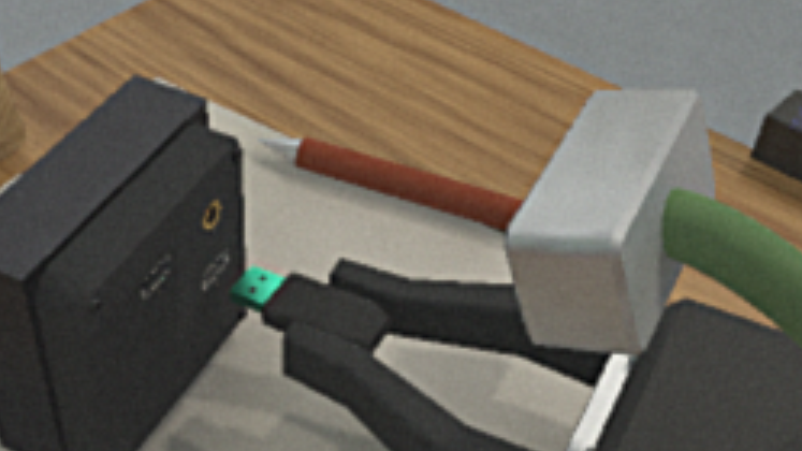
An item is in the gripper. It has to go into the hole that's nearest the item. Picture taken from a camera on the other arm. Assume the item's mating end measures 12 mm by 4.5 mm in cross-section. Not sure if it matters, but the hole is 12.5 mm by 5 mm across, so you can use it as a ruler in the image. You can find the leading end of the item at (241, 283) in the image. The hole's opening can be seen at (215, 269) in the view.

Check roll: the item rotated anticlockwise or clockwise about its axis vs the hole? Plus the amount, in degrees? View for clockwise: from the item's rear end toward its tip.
Unclear from this view: somewhere between 17 deg clockwise and 18 deg anticlockwise. A closer look or another angle would help.

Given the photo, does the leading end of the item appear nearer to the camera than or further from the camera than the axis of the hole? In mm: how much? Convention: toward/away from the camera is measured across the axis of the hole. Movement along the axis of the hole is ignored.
Hard to tell from this view: probably between 2.0 mm nearer and 8.0 mm further. A closer look or another angle would help.

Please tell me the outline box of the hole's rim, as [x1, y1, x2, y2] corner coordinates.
[203, 249, 227, 289]

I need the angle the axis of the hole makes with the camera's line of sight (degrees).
66

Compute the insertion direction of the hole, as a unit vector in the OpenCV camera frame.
[-0.86, -0.35, 0.38]

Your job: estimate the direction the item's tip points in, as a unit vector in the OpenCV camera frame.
[-0.84, -0.33, 0.44]

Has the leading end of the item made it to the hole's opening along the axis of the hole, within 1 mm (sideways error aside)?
No

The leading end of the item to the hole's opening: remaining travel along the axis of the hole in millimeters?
8.6 mm

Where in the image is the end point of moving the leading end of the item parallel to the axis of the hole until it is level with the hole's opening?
(215, 272)

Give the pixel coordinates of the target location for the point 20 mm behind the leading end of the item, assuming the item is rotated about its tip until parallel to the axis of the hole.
(303, 308)
